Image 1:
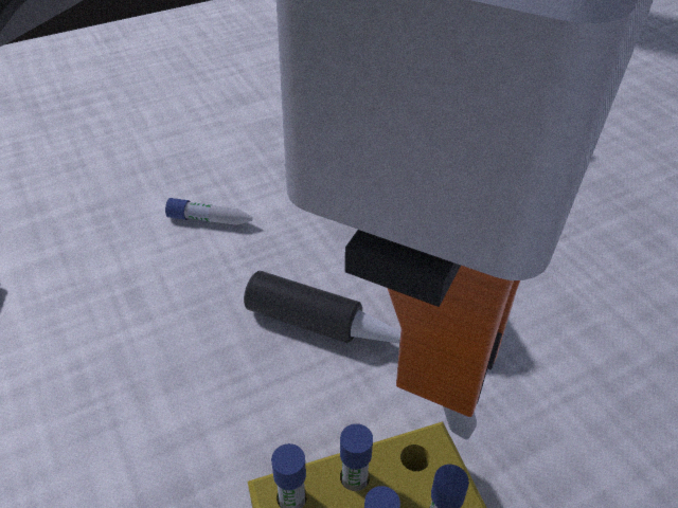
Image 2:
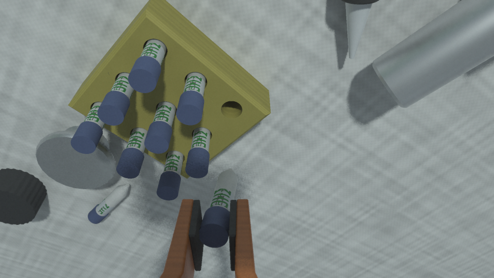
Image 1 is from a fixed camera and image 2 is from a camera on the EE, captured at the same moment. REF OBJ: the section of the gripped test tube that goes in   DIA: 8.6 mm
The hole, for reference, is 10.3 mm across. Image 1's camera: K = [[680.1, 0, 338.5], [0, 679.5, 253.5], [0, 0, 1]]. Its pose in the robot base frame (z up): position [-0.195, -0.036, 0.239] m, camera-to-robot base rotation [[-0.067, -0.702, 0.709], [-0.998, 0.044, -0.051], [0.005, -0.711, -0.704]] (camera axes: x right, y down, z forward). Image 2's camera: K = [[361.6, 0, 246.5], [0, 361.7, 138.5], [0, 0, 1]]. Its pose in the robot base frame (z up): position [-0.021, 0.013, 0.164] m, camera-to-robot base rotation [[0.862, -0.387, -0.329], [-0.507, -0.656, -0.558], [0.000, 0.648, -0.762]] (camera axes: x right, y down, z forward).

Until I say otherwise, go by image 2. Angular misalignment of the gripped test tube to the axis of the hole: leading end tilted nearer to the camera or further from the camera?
further

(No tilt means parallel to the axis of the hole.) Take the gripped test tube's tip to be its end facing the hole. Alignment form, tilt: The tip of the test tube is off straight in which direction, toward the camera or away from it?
The tip is off straight by 15° away from the camera.

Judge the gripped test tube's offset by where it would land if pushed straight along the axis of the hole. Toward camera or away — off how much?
15.0 mm away from the camera.

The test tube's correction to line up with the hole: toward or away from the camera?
Toward

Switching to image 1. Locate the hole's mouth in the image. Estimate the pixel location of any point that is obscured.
(415, 457)

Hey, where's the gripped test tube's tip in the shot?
(466, 436)

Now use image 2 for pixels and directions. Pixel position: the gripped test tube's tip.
(230, 170)

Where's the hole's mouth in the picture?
(231, 109)

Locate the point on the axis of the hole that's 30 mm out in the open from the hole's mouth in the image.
(229, 151)

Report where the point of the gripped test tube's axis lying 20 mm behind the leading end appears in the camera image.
(223, 195)

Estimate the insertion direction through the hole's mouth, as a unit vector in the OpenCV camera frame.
[0.00, -0.65, 0.76]

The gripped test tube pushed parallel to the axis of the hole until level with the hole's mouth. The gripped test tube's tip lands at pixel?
(232, 133)

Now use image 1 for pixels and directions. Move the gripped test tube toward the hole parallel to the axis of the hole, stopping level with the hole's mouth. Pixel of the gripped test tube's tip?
(456, 476)

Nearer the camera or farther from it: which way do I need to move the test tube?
Farther from it.

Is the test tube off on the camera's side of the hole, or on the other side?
the camera's side
